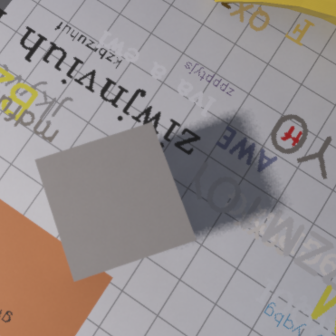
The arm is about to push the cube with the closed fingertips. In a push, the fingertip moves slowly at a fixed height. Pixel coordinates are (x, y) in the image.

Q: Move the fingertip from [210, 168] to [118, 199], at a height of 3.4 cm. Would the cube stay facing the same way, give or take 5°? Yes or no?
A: Yes

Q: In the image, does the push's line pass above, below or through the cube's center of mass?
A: Through it

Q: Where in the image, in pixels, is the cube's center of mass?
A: [107, 204]
